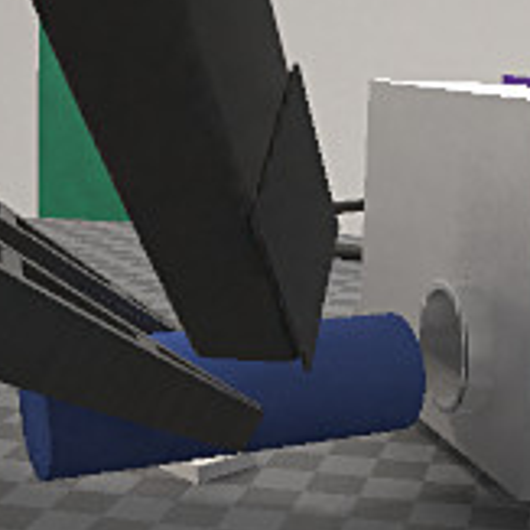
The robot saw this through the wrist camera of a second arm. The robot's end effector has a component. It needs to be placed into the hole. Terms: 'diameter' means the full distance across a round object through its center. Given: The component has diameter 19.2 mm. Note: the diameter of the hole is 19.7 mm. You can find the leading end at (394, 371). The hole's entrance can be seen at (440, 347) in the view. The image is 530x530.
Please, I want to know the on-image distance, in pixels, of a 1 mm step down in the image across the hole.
5.9

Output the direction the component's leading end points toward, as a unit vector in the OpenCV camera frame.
[0.78, -0.07, 0.62]

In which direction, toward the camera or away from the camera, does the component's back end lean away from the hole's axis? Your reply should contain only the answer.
Toward

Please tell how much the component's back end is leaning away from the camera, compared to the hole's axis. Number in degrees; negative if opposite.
-10.9

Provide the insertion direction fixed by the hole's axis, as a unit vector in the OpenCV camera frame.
[0.89, -0.04, 0.46]

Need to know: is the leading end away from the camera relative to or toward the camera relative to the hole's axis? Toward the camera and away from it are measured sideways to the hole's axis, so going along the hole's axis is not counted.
Toward

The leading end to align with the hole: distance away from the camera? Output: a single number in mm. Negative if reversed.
4

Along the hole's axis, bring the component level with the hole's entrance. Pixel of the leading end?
(450, 367)

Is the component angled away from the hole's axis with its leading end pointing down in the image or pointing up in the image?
Up

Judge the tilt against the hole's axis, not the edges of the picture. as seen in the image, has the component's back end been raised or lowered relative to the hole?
it's been lowered.

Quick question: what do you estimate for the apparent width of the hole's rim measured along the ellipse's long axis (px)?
116

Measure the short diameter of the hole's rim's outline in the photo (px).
42
